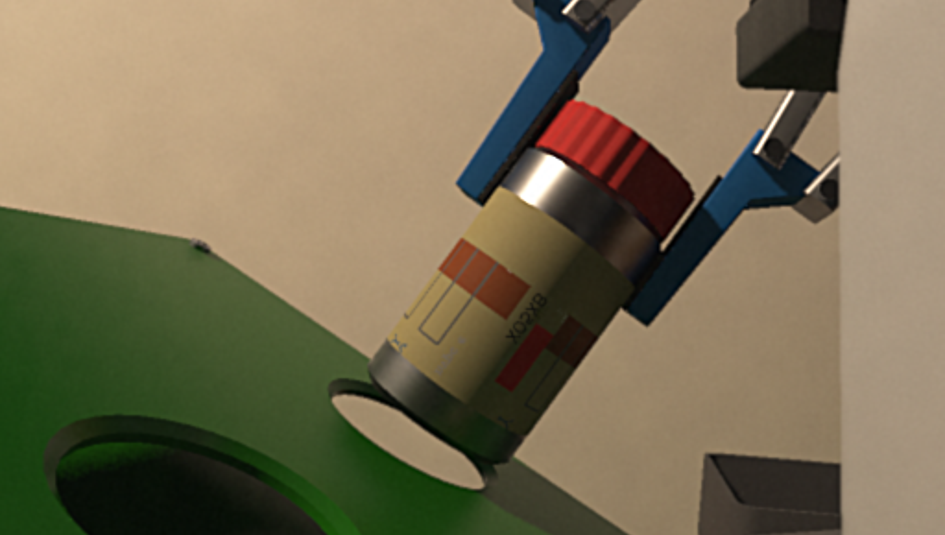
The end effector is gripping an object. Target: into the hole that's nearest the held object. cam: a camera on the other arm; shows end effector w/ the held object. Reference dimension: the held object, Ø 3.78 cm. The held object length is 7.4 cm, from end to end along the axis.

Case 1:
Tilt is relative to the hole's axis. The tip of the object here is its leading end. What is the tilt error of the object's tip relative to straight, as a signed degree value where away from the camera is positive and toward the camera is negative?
-5°
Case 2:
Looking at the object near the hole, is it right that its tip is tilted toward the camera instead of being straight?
Yes
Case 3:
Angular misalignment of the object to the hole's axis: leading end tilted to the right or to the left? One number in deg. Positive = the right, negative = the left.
-4
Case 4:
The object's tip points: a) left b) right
a
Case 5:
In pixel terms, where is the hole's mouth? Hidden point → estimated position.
[416, 431]
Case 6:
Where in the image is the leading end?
[434, 419]
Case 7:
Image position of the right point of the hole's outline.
[490, 476]
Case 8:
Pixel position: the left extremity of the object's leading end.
[370, 375]
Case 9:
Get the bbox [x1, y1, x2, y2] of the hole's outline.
[336, 383, 490, 483]
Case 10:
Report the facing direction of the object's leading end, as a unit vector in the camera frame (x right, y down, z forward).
[-0.59, 0.81, -0.04]
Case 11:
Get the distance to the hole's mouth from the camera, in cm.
18.8 cm
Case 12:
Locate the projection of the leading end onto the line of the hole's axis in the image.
[427, 415]
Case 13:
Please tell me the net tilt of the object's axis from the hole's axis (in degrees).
6°
